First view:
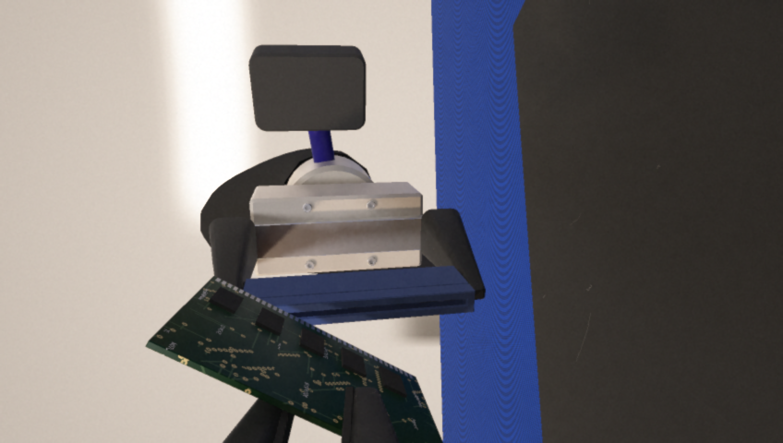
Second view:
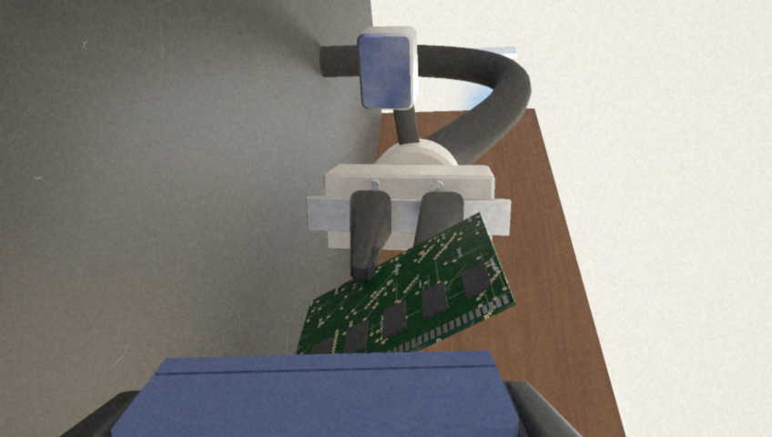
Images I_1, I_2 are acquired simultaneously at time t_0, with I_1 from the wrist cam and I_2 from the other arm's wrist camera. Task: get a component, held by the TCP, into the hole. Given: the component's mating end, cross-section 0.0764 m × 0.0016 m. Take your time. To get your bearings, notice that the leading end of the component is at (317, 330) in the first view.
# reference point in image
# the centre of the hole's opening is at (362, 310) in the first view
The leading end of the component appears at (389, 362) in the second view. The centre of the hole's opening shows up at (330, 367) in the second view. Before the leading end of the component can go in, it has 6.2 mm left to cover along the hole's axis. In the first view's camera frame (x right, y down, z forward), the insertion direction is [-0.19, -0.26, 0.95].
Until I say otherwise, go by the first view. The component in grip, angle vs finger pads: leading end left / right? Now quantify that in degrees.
Left, 5.4°

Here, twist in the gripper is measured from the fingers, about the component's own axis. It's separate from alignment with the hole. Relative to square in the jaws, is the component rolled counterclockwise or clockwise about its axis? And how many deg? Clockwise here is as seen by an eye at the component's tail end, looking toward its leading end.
Clockwise, 30.0°

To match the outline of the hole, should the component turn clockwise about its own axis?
No

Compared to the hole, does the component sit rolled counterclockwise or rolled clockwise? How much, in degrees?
Clockwise, 31.1°

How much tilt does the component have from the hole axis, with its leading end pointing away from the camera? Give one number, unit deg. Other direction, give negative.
8.7

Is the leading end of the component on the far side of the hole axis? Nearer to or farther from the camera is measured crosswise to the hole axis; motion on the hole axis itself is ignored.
Yes

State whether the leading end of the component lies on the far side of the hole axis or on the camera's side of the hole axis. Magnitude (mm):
Far side, 1 mm

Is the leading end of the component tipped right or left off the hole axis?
Right
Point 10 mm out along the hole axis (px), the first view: (365, 323)
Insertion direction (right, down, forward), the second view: [0.03, 0.28, -0.96]
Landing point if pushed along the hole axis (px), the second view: (390, 375)
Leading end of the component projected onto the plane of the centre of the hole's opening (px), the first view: (317, 321)

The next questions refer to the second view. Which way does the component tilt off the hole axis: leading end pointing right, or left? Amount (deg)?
Left, 2.2°

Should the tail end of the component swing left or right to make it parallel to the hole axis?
Left
